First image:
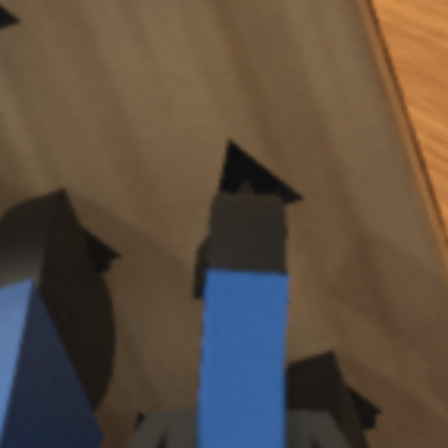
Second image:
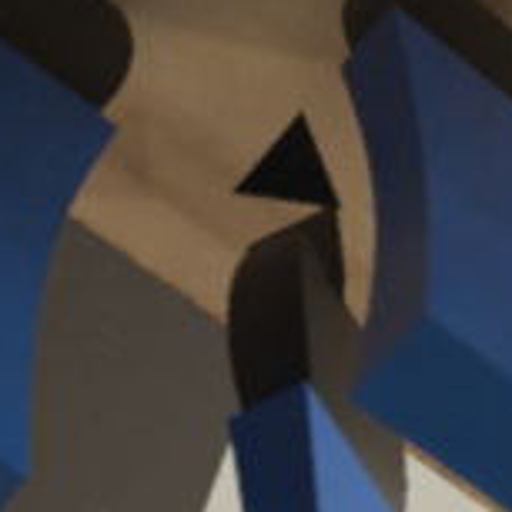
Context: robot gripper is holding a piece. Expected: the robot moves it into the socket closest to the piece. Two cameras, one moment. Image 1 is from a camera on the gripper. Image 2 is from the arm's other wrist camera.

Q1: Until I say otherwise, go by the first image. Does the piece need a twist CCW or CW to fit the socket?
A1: It needs a 22.9° twist CCW.
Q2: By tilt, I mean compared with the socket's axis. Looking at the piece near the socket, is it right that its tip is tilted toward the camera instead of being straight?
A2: No
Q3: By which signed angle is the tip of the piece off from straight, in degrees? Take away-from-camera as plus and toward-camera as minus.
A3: +5.7°
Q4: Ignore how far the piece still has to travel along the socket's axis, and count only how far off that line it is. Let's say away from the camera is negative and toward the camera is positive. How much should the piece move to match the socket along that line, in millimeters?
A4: -1.6 mm
